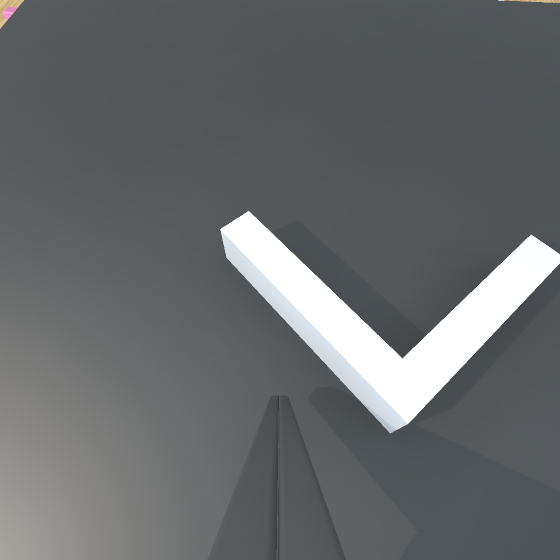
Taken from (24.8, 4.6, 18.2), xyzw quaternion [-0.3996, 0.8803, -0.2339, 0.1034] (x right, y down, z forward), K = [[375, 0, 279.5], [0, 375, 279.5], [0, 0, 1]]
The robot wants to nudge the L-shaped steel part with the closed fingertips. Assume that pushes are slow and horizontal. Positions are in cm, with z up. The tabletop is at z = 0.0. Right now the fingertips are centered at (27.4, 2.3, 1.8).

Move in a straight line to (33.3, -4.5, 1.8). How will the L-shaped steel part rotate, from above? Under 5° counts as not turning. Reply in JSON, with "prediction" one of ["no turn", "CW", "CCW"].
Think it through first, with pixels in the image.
The push goes from (279, 399) to (300, 231).
In the image, it goes mostly up.
The center of mass is at (386, 314). Projected to the push's height, it's at (389, 310).
The push's line passes left of the center of mass.
Pushing up, left of the center of mass, turns it clockwise.
Answer: {"prediction": "CW"}

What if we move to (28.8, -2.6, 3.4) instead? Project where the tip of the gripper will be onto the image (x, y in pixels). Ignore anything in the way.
(341, 292)

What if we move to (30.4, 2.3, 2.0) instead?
(235, 347)

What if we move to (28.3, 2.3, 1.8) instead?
(265, 383)
